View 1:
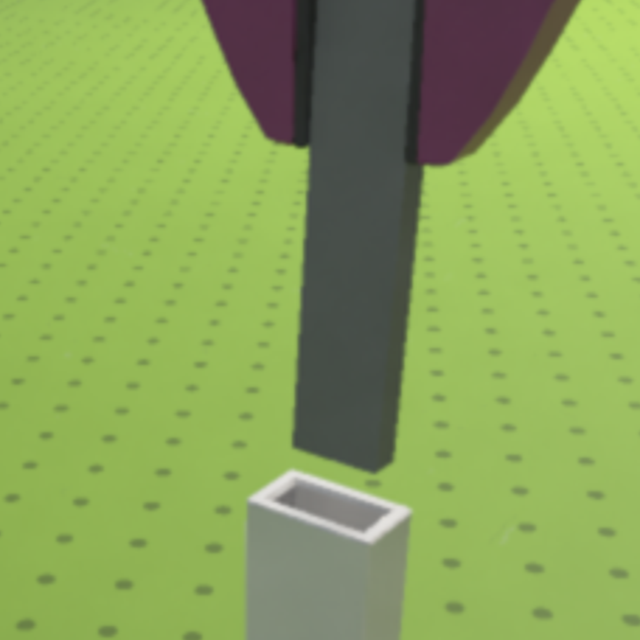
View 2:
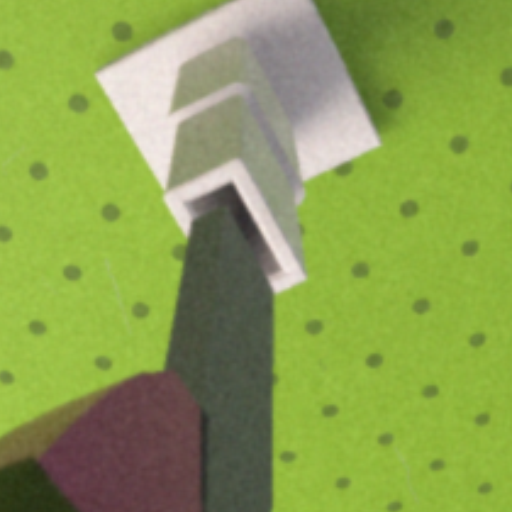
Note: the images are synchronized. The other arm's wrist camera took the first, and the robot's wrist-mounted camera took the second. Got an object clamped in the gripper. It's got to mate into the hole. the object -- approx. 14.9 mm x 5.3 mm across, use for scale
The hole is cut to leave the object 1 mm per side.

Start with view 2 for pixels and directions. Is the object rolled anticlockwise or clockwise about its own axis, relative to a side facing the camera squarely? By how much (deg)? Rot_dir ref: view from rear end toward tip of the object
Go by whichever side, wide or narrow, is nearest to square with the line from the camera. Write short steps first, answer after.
Across its tip, its midline runs from [216, 261] to [250, 246]
Square to the camera, that would run from [214, 252] to [252, 255]
So it's rolled about 31° anticlockwise
=> anticlockwise, 31 degrees
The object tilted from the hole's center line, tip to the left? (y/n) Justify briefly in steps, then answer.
Tip at [233, 254]
30 mm back along its center line: [222, 386]
If it were straight, that would be at [232, 383]
The difference has a component of 10.7 px to the left
At about 9.16 px/mm, that's 10.7 / 9.16 = 1.2 mm
Its rear end leans asin(1.2 / 30) = 2° that way, so its tip points to the right
=> no
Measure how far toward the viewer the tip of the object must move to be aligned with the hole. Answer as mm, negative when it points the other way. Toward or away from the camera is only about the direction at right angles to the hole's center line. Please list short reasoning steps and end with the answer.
View 2: tip at [233, 254], hole at [237, 238]
View 1: tip at [341, 456], hole at [328, 504]
Let g be the gap along the axis, d the offset away from view 2's camera, and s the offset to the right in view 2
s ≈ -0.6 mm
In view 2 it looks 2.1 mm out along the axis: 0.45 g + 0.89 d = 2.1
In view 1 it looks 7.3 mm out along the axis: 0.87 g + 0.42 d - 0.26 s = 7.3
Solving: g = 9.4 mm, d = -2.4 mm
=> -2.4
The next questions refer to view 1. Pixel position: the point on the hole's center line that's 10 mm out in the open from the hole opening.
[330, 447]
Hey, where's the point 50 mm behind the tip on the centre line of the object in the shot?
[369, 116]
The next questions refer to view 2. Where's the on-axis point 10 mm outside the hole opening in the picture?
[237, 271]
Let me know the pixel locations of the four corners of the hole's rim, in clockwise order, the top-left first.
[188, 203], [233, 182], [283, 272], [240, 291]
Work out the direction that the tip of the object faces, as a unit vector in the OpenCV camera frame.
[0.08, -0.42, 0.90]
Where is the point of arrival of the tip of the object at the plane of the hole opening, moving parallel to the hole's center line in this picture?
[233, 224]
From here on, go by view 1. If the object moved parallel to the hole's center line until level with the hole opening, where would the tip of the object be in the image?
[339, 510]
